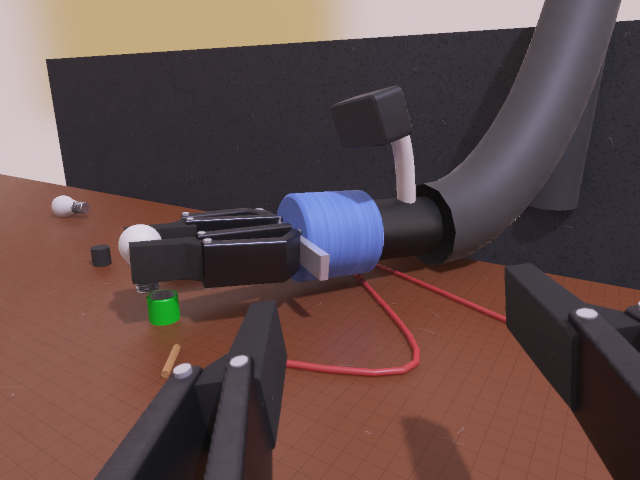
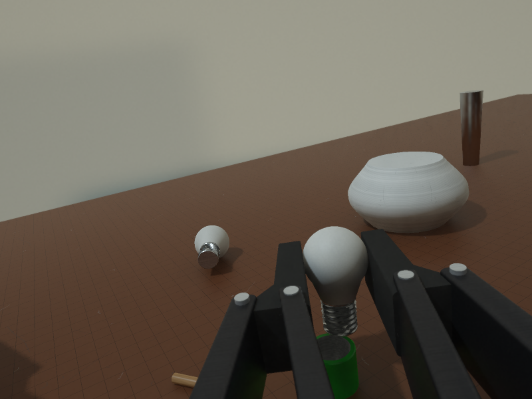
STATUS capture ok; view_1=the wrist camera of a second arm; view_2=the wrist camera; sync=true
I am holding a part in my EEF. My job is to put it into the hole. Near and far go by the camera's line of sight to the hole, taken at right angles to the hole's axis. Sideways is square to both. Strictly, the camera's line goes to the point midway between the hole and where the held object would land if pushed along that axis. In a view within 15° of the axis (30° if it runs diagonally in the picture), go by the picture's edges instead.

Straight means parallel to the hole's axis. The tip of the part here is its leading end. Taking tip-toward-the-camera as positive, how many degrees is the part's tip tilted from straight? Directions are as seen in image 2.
2.7 degrees

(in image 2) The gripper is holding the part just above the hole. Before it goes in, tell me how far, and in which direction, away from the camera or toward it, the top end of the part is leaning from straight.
2.7 degrees, away from the camera

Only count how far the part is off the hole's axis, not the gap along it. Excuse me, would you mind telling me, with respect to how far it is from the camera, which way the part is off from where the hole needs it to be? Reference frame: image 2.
Too far from the camera

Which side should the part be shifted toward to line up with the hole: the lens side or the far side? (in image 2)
the lens side

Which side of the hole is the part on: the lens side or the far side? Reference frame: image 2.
the far side

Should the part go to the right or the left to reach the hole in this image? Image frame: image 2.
The left

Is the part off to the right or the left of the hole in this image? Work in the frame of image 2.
The right

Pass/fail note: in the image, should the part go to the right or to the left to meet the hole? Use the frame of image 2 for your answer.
To the left
